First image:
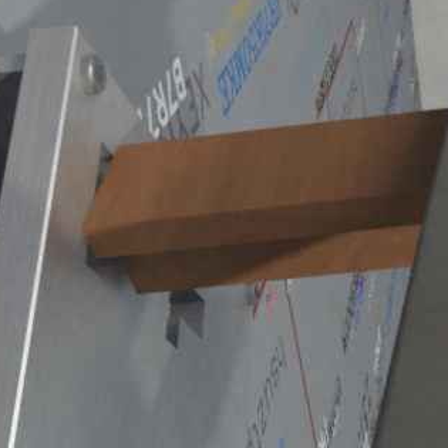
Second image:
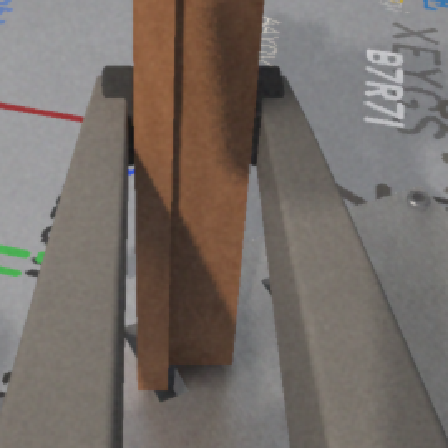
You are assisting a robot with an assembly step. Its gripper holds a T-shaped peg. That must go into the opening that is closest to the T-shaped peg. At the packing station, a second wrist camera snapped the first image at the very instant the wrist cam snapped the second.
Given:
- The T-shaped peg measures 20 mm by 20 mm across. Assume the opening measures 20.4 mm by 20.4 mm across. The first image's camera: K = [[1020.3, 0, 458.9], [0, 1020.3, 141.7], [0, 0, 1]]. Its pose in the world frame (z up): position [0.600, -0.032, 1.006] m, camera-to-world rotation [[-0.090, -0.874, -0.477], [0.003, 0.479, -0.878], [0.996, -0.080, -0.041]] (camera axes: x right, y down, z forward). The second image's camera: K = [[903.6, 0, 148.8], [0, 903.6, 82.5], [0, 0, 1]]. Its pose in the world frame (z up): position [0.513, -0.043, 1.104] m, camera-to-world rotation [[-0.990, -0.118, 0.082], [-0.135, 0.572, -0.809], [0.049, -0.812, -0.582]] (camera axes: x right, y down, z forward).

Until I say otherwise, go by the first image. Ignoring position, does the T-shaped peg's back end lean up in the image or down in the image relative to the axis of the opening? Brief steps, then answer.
Leading end at (122,232)
30 mm back along its center line: (306,213)
If it were straight, that would be at (309,218)
The difference has a component of 5.3 px up in the image
At about 6.36 px/mm, that's 5.3 / 6.36 = 0.8 mm
Its back end leans asin(0.8 / 30) = 2° that way, so its leading end points down in the image
=> up
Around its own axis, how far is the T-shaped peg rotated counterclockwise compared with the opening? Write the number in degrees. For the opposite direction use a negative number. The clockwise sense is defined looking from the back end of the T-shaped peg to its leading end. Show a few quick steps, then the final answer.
Across its leading end, its midline runs from (101,184) to (142,278)
Matched to the opening, that would run from (95,206) to (147,256)
So it's rolled about 25° clockwise
=> -25
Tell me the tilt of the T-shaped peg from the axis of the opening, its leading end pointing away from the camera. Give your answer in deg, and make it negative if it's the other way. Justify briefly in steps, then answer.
If it were straight, the T-shaped peg would be seen about 69° from end-on
It's seen about 67° from end-on
Its back end leans 69 - 67 = 2° closer to the camera, so its leading end points farther from the camera
=> 2
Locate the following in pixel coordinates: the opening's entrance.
(118,227)
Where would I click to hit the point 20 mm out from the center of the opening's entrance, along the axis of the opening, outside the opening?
(242,217)
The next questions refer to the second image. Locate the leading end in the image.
(184,349)
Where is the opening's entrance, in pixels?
(182,348)
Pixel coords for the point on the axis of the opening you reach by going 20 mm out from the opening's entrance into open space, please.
(189,285)
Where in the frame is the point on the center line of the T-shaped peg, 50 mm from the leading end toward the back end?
(190,177)
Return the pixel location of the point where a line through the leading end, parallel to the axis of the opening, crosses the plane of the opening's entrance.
(184,352)
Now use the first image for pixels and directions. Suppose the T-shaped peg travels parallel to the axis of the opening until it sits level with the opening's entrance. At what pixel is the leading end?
(117,233)
